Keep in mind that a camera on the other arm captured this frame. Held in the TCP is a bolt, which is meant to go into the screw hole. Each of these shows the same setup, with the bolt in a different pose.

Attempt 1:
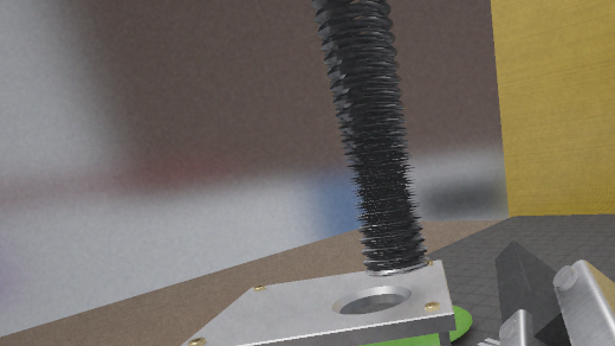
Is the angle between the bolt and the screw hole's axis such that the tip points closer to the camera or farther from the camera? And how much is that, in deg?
3.9° closer
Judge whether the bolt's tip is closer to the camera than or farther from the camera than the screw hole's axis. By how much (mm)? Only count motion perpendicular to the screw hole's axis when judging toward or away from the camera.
2.8 mm closer
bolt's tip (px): [398, 269]

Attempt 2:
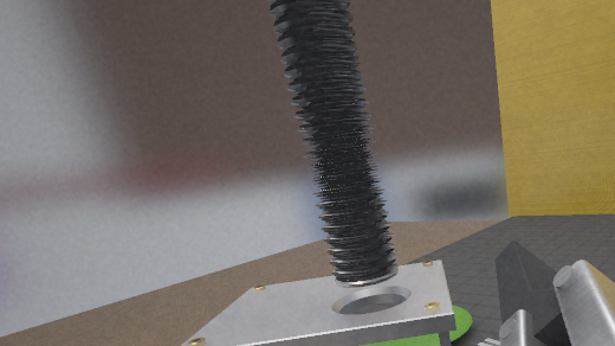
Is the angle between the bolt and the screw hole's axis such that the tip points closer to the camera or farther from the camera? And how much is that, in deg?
0.0°
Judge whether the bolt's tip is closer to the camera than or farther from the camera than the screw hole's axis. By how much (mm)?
0.0 mm
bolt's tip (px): [367, 277]
